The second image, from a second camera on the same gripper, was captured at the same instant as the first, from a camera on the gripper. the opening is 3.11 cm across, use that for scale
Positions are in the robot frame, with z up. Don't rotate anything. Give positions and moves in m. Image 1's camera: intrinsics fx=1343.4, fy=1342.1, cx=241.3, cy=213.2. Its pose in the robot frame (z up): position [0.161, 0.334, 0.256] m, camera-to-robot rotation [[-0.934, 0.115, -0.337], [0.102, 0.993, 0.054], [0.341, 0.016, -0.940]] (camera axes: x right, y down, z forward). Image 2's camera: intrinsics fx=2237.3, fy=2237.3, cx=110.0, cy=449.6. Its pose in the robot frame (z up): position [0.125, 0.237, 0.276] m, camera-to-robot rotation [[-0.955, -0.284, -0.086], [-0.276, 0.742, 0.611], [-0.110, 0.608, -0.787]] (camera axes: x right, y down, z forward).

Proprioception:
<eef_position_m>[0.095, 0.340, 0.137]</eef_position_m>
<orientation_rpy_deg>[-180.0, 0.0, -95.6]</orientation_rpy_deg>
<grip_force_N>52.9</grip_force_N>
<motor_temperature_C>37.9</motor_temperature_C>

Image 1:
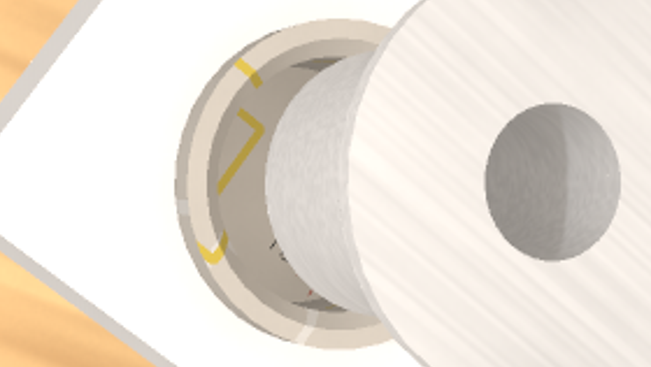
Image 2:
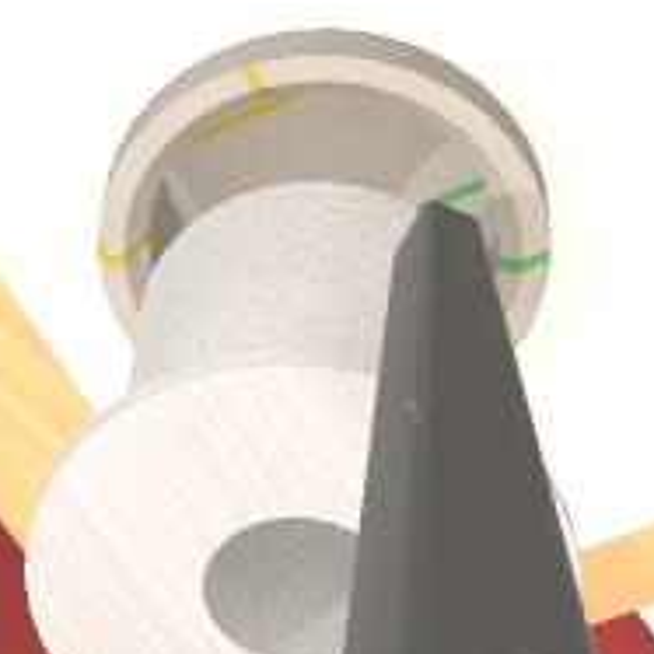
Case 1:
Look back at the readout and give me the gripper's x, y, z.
[0.095, 0.340, 0.137]

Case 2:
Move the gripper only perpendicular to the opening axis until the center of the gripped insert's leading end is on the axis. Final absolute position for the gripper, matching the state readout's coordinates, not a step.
[0.095, 0.340, 0.137]
